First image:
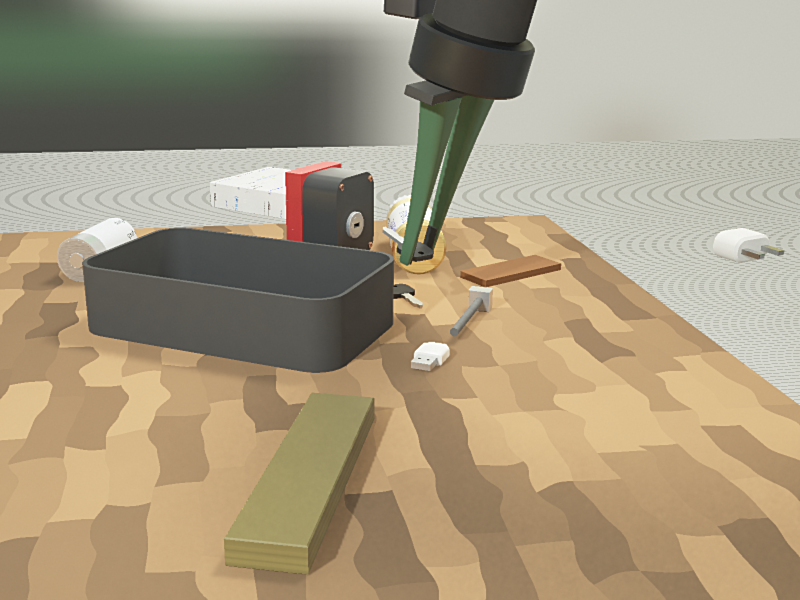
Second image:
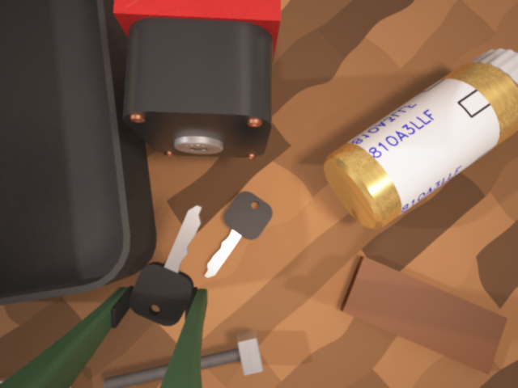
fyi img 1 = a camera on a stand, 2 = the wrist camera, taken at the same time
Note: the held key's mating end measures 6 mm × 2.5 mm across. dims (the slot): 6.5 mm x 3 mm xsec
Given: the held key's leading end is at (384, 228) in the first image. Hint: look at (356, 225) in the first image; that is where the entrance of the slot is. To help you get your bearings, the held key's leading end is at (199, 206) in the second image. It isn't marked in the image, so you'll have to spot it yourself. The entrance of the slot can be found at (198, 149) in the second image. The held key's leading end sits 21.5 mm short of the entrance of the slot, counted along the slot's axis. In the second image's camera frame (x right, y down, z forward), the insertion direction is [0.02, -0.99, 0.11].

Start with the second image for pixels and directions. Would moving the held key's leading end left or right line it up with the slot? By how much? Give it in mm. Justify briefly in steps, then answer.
Tip at (199, 206), slot at (198, 149)
Gap along the axis ≈ 21.5 mm
Pushed straight in, it lands at (201, 148)
Its miss has a component of 3.0 px right
Scale that way ≈ 2.72 px/mm
Offset = 3.0 / 2.72 = 1.1 mm
Answer: left, 1.1 mm
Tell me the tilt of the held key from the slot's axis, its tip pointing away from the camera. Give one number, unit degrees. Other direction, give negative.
-15
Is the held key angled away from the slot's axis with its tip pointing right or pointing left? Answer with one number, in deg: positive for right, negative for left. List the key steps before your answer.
Tip at (199, 206)
30 mm back along its center line: (168, 279)
If it were straight, that would be at (196, 289)
The difference has a component of 29.3 px left
At about 2.79 px/mm, that's 29.3 / 2.79 = 10.5 mm
Its tail end leans asin(10.5 / 30) = 20° that way, so its tip points right
Answer: 20
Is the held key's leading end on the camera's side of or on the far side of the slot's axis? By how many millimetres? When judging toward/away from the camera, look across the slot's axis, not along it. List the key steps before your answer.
The second image: tip at (199, 206), slot at (198, 149)
The first image: tip at (384, 228), slot at (356, 225)
Let g be the gap along the axis, d the offset away from the second image's camera, and s the offset to the right in the second image
s ≈ 1.1 mm
In the second image it looks 20.7 mm out along the axis: 0.97 g + 0.22 d = 20.7
In the first image it looks -0.9 mm across the axis (down is positive): 0.98 d - 0.18 s = -0.9
Solving: g = 21.5 mm, d = -0.7 mm
Answer: camera's side, 0.7 mm
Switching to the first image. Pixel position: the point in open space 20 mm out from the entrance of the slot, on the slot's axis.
(381, 229)
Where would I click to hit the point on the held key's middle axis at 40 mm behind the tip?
(418, 253)
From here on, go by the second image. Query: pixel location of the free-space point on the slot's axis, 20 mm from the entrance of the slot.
(196, 202)
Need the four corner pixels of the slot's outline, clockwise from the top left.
(189, 147), (207, 148), (207, 150), (190, 149)
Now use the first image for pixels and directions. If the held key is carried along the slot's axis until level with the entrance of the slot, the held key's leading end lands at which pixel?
(357, 224)
